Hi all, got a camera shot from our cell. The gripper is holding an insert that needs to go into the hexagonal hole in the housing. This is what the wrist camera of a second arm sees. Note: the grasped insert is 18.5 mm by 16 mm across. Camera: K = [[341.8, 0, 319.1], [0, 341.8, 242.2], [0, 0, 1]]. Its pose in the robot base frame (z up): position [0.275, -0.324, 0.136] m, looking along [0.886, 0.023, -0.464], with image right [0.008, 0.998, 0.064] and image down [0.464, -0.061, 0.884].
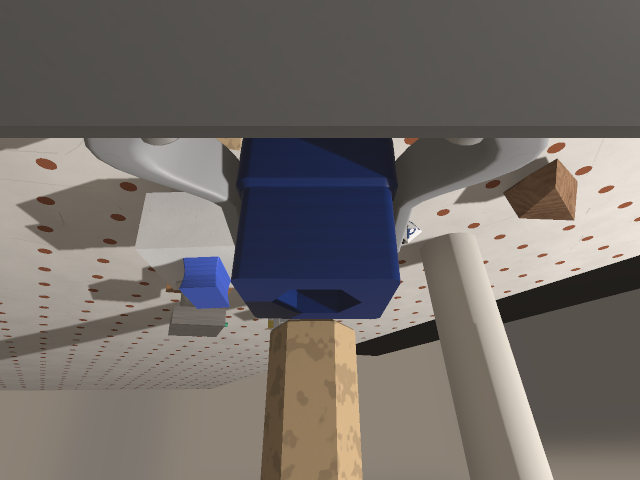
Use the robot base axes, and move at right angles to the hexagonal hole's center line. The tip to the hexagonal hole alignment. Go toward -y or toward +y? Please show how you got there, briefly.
Move to the right ≈ 0.8 mm, along [0.02, 1.00, 0.07]
Move away from the viewer ≈ -4.6 mm, along [1.00, -0.02, -0.02]
y: 0.8 × 1.0 + -4.6 × -0.02 = 0.9 mm
Final answer: +y

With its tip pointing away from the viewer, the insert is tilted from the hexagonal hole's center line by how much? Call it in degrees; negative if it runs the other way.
2

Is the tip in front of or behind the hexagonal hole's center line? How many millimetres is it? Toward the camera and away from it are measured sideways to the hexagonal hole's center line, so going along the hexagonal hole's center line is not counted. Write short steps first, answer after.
Tip at [312, 328], hexagonal hole at [316, 302]
Gap along the axis ≈ 4.6 mm
Pushed straight in, it lands at [312, 308]
Its miss has a component of 6.0 px away from the viewer
Scale that way ≈ 1.3 px/mm
Offset = 6.0 / 1.3 = 4.6 mm
Final answer: behind, 4.6 mm

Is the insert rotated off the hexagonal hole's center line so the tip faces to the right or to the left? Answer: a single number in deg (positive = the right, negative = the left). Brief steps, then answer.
Tip at [312, 328]
20 mm back along its center line: [311, 433]
If it were straight, that would be at [310, 433]
The difference has a component of 0.9 px to the right
At about 5.2 px/mm, that's 0.9 / 5.2 = 0.2 mm
Its rear end leans asin(0.2 / 20) = 1° that way, so its tip points to the left
Final answer: -1

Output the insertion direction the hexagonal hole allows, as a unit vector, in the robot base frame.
[-0.02, 0.07, -1.00]

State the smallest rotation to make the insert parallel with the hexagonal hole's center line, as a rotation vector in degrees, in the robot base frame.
[1, 2, 0]

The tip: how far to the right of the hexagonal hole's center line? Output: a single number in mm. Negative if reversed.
-0.8

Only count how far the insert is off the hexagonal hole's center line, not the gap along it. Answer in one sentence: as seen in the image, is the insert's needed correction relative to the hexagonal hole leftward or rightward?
Its needed correction is rightward.

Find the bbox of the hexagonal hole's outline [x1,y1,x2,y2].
[273, 289, 359, 312]

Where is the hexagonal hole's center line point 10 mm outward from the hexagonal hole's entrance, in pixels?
[315, 350]

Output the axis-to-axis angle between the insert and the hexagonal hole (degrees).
2°
